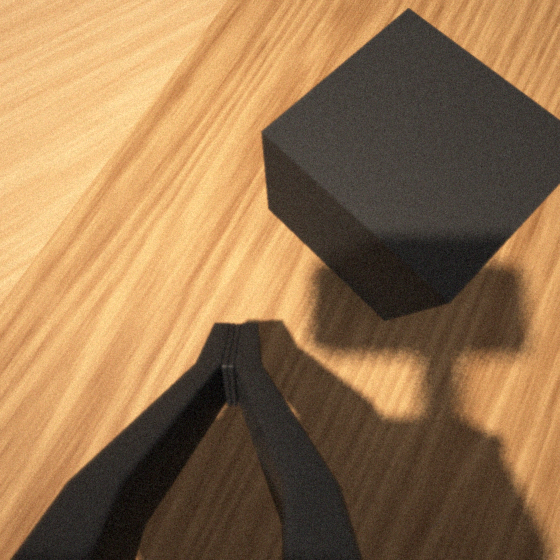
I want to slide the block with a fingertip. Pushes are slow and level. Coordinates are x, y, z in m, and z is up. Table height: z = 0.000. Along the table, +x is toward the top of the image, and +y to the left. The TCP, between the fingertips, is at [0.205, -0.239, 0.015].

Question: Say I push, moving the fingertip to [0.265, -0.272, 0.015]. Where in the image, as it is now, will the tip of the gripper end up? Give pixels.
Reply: [338, 168]

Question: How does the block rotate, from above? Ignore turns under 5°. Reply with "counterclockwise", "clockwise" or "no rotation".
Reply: clockwise

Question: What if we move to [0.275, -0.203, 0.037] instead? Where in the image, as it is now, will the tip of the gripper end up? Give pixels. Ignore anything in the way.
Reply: [112, 95]

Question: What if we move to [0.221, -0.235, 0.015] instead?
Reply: [227, 290]

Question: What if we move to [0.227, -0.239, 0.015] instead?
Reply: [239, 272]

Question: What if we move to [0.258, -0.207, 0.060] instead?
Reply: [60, 73]
